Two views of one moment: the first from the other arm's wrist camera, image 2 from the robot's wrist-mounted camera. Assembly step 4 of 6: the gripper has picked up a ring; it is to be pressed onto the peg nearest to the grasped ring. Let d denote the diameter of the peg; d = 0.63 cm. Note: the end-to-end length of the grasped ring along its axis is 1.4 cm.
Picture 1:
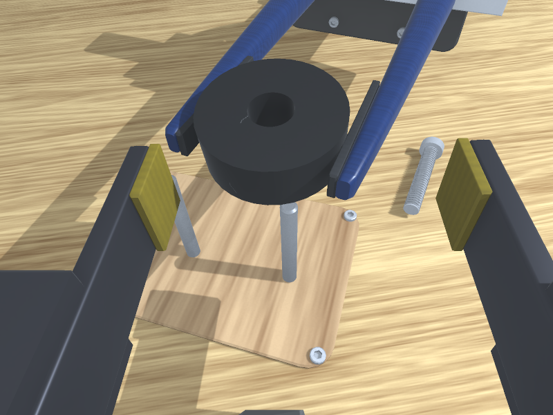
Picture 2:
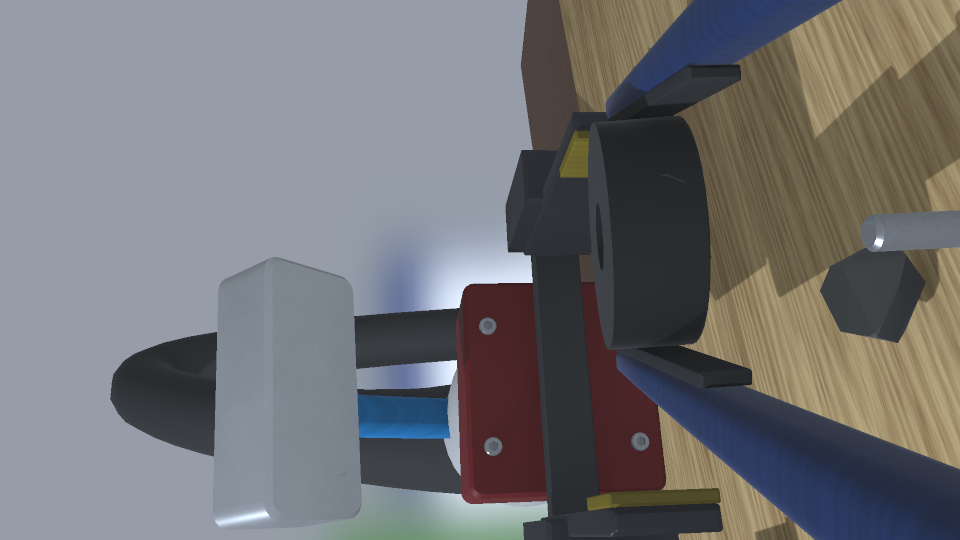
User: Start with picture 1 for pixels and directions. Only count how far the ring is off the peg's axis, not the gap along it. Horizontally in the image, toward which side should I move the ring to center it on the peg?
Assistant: The right.
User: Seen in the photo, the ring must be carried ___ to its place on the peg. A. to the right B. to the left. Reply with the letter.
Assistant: A
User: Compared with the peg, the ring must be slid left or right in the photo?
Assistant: Right
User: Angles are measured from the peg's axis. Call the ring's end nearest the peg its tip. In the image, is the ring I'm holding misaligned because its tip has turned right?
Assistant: Yes
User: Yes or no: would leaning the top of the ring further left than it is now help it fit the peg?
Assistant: no
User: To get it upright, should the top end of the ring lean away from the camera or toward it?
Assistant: away
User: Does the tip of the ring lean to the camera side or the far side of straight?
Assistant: It leans to the far side, by 8°.
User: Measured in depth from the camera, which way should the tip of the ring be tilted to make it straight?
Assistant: Toward the camera
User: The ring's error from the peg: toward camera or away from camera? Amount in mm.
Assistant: Toward camera, 3 mm.
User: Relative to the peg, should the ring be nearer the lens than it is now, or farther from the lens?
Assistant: Farther
